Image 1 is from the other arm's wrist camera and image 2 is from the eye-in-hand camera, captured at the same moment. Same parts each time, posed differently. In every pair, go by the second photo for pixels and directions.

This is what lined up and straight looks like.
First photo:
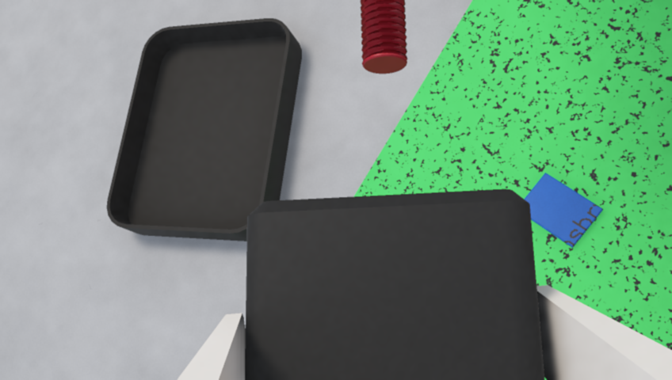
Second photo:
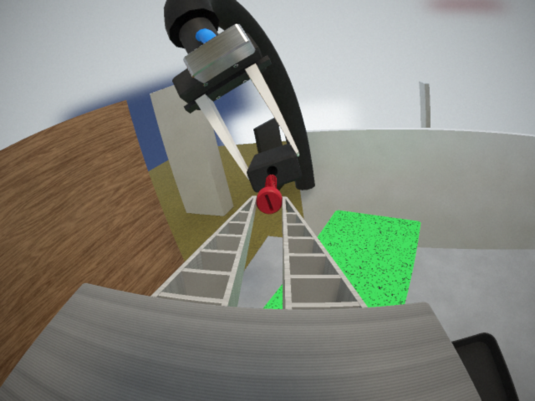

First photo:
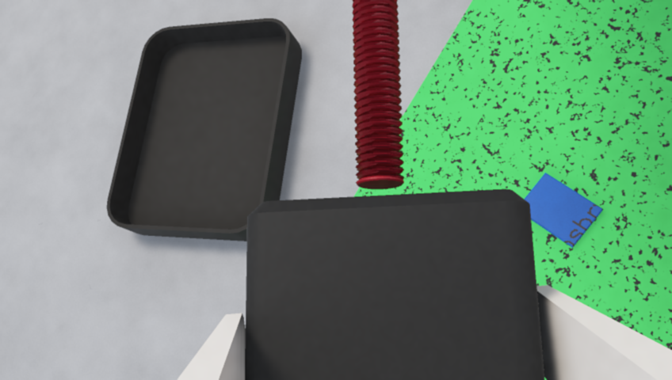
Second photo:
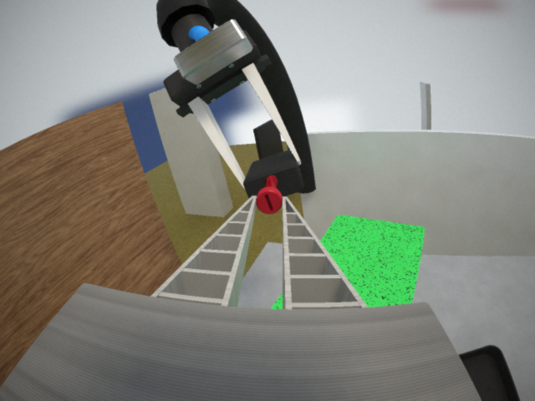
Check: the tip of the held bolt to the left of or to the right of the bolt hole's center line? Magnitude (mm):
right, 0.2 mm
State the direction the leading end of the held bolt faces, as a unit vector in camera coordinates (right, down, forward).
[0.05, -0.35, 0.94]
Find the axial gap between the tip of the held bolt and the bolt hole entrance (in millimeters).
2.5 mm

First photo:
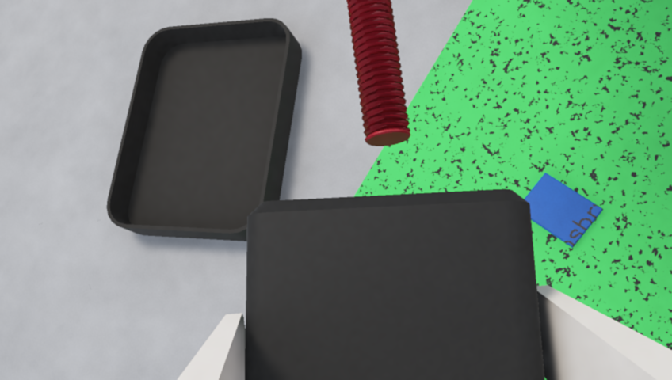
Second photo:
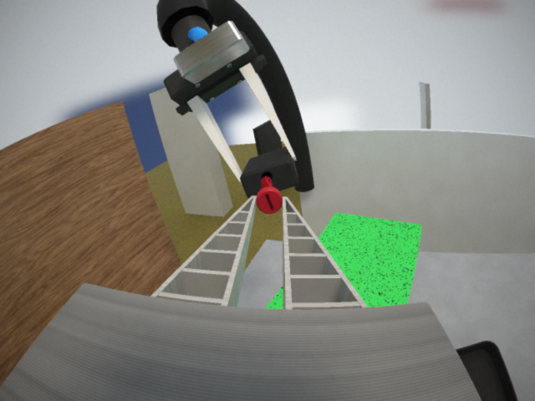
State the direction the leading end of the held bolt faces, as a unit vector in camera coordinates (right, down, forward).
[-0.05, -0.32, 0.95]
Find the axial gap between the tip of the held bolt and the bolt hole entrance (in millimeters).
10.8 mm

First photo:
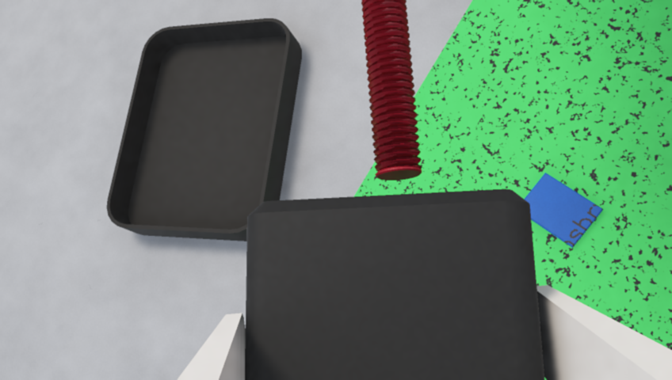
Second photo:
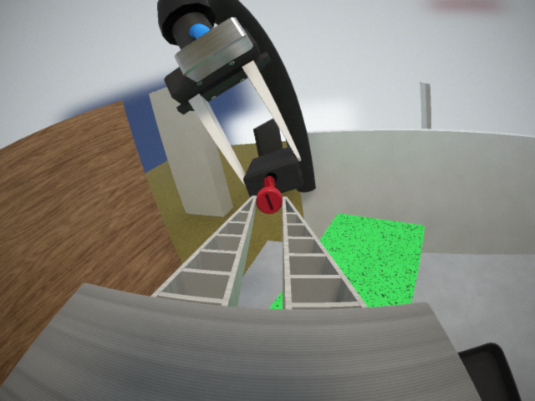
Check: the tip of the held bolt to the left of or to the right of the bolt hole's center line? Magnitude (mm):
left, 1.3 mm
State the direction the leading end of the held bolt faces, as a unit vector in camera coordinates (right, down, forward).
[0.01, -0.33, 0.94]
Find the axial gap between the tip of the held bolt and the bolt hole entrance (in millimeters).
4.6 mm

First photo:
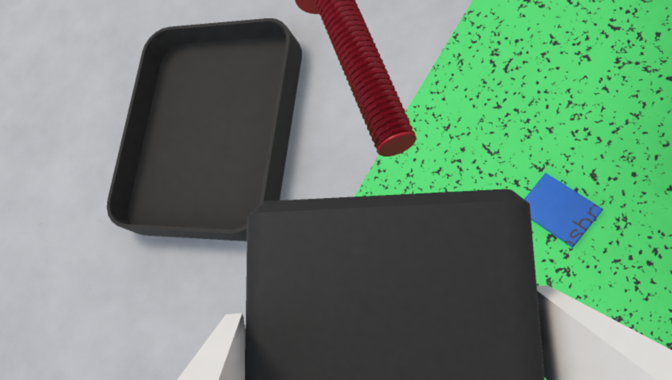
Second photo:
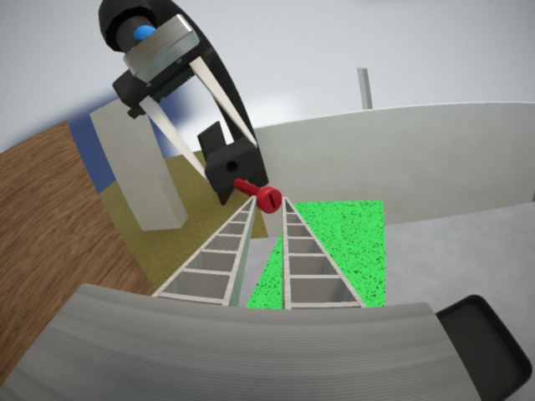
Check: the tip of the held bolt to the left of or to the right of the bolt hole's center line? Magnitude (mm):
right, 3.2 mm
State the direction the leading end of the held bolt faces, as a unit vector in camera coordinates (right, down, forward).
[-0.53, -0.27, 0.81]
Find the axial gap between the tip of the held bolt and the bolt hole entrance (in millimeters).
12.5 mm
